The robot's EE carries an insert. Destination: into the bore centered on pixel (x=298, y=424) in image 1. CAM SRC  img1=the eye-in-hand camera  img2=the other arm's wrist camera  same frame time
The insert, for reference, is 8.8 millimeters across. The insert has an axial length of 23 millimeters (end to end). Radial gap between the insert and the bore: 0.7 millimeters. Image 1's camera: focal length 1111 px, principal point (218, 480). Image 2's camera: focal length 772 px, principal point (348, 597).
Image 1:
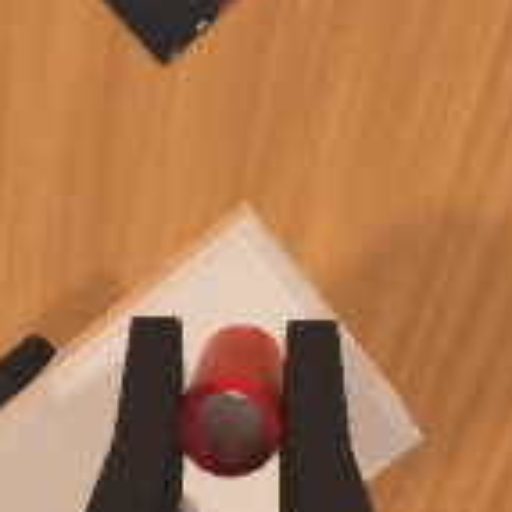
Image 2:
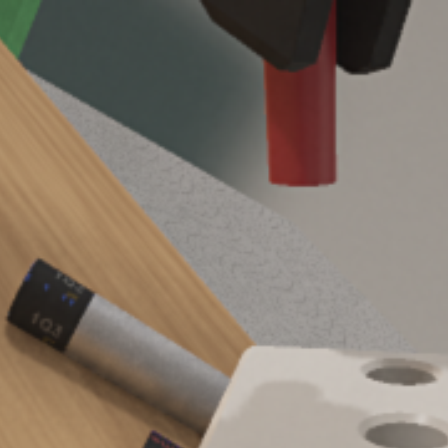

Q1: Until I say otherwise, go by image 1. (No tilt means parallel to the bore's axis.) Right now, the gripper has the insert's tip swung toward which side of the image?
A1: Right

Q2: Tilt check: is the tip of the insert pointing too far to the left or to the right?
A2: right

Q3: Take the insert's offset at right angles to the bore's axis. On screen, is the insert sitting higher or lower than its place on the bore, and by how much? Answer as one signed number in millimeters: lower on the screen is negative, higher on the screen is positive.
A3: +13 mm

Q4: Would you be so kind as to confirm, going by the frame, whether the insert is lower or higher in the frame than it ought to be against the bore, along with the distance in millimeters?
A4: Higher, 13 mm

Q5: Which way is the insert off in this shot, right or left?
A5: It's off to the left.
